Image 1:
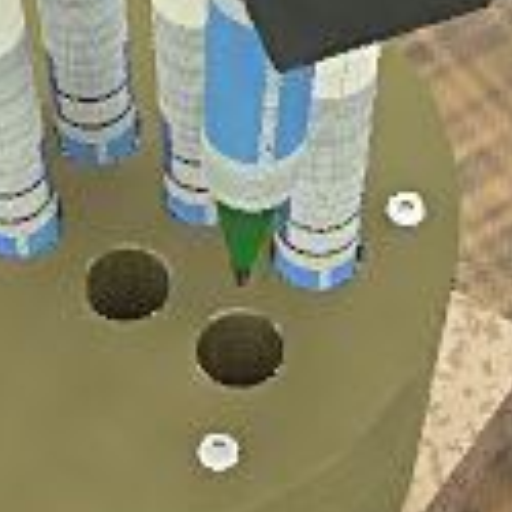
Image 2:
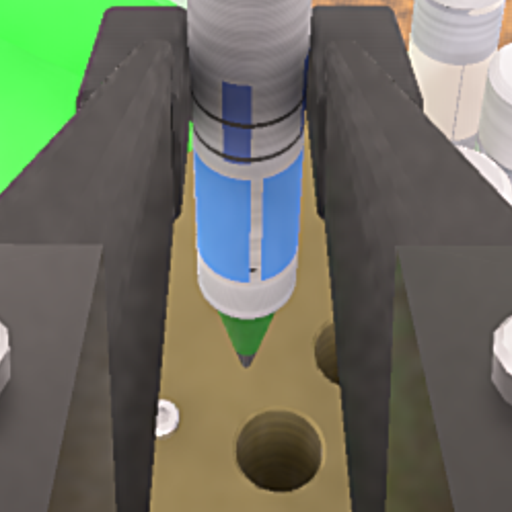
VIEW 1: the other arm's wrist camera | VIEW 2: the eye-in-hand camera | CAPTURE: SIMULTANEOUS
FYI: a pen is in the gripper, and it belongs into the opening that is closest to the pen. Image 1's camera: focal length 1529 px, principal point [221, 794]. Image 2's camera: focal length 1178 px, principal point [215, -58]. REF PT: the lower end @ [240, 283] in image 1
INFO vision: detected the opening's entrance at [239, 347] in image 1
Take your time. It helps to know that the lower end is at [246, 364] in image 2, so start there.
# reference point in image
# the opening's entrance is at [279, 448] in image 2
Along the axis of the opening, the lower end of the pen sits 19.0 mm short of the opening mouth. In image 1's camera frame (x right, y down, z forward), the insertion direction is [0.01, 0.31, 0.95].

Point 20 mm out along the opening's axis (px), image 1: [239, 247]
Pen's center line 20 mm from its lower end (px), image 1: [251, 161]
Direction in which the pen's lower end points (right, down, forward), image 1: [-0.04, 0.32, 0.95]
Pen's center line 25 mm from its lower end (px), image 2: [247, 242]
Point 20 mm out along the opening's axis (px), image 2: [281, 360]
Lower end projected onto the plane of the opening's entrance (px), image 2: [246, 447]
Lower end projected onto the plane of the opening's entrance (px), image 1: [240, 376]

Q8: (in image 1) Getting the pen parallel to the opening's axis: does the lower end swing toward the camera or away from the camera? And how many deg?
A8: 0.6° away

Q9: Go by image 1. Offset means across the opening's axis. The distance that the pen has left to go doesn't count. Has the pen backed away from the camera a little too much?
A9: No

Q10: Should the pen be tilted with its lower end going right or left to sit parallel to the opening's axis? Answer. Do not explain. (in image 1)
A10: Right

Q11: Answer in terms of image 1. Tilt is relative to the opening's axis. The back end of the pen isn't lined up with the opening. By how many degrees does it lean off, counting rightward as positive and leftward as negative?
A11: +3.4°

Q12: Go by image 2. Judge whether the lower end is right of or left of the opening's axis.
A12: Left

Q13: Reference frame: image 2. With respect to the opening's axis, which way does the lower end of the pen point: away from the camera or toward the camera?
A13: Away

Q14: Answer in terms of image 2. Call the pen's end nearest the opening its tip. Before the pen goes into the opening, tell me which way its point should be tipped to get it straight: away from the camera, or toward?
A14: Toward
